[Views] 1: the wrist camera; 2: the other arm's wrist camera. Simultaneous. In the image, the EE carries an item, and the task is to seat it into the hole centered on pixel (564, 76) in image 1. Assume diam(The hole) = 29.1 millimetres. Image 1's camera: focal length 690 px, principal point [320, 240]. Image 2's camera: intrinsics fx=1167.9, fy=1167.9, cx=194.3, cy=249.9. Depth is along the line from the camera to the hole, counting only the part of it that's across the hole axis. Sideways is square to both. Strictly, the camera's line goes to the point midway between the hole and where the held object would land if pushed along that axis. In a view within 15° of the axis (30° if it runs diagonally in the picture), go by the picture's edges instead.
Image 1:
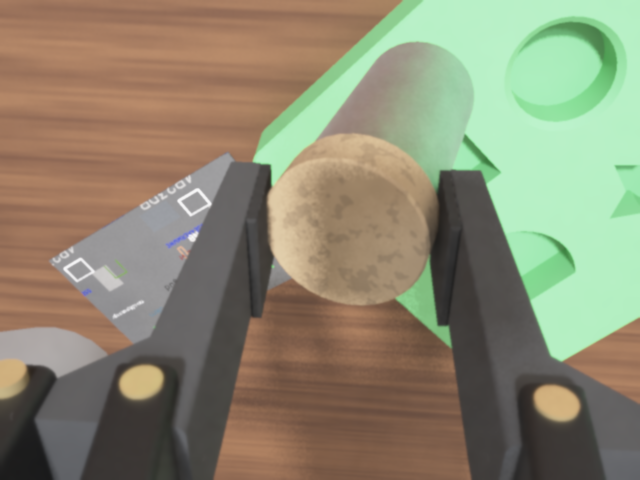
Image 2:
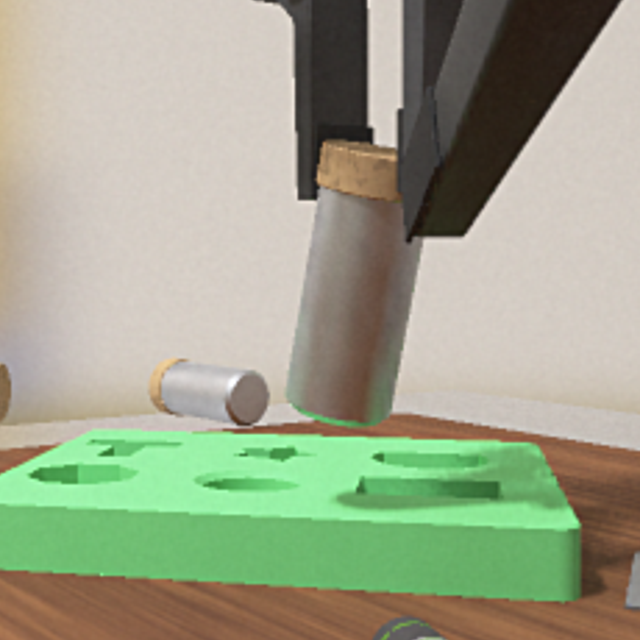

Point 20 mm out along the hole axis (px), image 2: [250, 410]
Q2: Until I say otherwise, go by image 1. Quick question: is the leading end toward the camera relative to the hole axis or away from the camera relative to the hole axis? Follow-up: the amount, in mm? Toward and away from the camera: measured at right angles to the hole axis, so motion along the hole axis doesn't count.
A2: 23.3 mm toward
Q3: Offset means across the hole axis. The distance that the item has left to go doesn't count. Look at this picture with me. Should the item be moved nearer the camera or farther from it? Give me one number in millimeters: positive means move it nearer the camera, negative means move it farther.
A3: -23.3 mm
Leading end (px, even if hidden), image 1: [419, 93]
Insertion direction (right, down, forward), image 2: [0.00, 1.00, -0.01]
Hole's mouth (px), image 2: [250, 480]
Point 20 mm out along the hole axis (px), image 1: [583, 103]
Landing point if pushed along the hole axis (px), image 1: [414, 60]
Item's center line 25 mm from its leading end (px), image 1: [397, 135]
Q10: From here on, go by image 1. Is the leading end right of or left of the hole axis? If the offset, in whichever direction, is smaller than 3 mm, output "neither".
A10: Left
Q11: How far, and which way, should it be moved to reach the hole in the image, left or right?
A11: 35.2 mm right
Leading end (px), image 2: [336, 410]
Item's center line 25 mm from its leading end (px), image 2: [352, 316]
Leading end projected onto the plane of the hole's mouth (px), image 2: [336, 507]
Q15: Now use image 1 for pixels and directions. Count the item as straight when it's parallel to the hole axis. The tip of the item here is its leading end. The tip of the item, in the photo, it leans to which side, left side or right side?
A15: right
